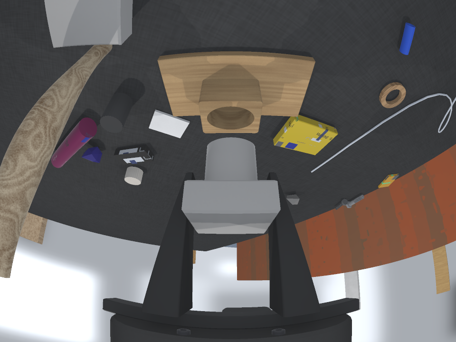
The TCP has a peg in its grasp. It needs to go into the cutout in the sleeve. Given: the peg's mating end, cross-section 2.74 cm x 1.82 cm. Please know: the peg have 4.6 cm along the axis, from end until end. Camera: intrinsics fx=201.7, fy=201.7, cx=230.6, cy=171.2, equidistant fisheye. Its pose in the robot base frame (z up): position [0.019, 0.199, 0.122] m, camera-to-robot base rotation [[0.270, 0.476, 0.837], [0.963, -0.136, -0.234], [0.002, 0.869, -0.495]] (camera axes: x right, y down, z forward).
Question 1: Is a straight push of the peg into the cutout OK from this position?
Yes. It's lined up and straight, so push it straight in.

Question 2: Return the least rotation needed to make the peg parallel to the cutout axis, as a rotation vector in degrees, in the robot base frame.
[0, 0, 0]

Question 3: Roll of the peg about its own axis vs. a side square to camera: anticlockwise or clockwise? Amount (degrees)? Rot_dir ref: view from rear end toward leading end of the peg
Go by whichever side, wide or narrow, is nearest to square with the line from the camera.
0.0 degrees

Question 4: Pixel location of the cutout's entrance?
x=230, y=118

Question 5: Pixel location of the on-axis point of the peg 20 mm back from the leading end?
x=231, y=176

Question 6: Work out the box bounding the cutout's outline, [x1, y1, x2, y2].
[207, 106, 254, 129]

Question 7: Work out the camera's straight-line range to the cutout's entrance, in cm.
13.0 cm

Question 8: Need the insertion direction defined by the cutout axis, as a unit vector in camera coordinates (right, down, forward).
[0.00, -0.87, 0.50]

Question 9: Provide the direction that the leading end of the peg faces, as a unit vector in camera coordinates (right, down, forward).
[0.00, -0.87, 0.50]

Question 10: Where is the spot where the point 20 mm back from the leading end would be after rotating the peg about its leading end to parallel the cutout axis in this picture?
x=231, y=177

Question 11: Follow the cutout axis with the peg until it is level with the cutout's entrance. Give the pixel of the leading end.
x=230, y=118

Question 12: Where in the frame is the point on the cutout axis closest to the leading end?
x=230, y=145
